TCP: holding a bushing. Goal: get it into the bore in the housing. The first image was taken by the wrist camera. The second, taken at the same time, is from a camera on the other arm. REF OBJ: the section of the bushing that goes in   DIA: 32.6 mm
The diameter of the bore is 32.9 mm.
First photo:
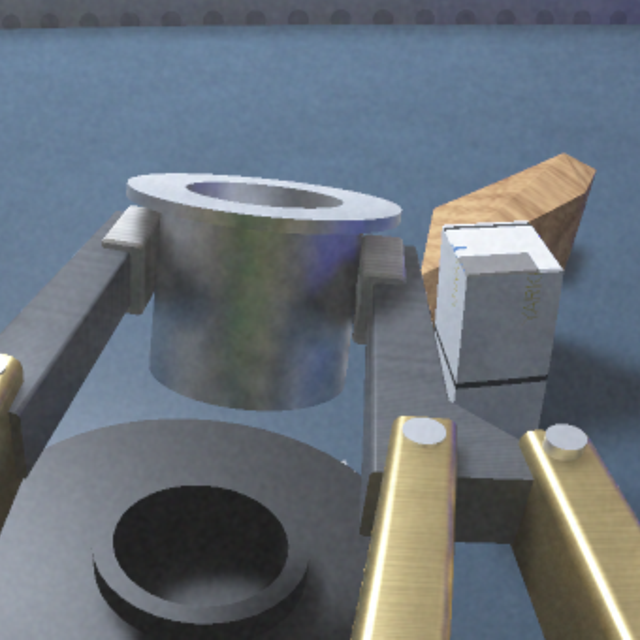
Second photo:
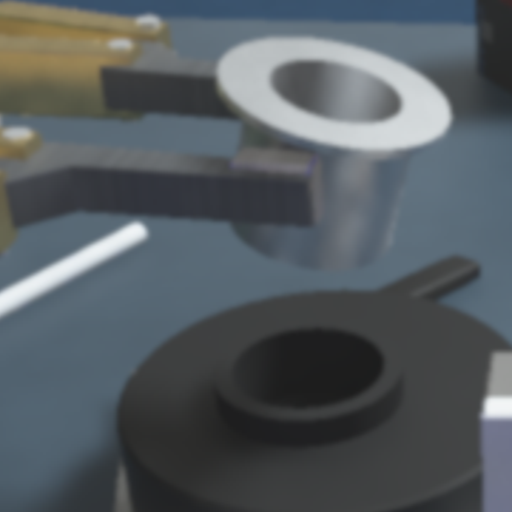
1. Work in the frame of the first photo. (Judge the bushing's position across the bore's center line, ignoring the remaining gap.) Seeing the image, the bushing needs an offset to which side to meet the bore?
The left
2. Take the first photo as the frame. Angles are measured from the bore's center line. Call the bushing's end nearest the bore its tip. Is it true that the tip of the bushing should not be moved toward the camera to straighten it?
Yes
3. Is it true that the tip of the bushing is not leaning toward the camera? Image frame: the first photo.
No
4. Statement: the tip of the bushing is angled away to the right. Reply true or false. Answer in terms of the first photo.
false
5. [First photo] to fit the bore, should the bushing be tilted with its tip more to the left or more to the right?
right
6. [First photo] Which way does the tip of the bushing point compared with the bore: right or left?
Left
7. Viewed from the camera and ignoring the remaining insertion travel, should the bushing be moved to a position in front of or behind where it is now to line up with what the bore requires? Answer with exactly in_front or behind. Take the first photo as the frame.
in_front
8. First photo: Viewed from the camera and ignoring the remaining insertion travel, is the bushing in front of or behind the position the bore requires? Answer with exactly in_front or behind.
behind
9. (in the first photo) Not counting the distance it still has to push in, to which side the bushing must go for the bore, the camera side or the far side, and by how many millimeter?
To the camera side, 3.9 mm.
